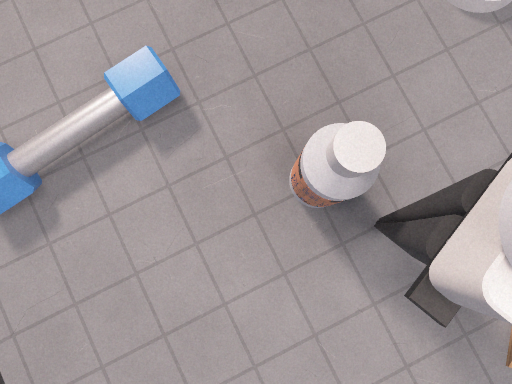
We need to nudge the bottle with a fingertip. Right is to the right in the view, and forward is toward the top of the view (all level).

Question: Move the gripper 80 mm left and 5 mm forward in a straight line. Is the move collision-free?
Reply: No.
